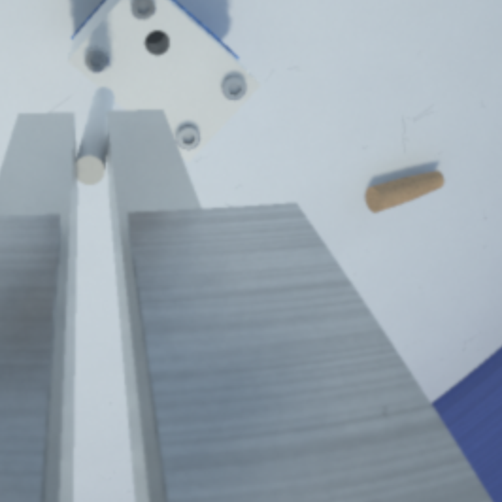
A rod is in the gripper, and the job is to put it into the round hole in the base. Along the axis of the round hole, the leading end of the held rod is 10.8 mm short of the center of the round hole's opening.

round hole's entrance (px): [157, 42]
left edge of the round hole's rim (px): [144, 42]
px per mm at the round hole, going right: 3.8
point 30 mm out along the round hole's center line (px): [168, 67]
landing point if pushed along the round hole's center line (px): [103, 86]
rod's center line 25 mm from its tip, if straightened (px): [103, 128]
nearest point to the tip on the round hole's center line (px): [160, 50]
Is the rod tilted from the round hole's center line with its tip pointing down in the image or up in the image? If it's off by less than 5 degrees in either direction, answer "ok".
ok
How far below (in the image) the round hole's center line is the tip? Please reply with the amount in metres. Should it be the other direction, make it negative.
0.0119
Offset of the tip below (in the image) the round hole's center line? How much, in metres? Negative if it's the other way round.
0.0119
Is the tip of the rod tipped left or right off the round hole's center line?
right
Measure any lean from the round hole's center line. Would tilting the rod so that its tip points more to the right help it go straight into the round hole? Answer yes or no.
no
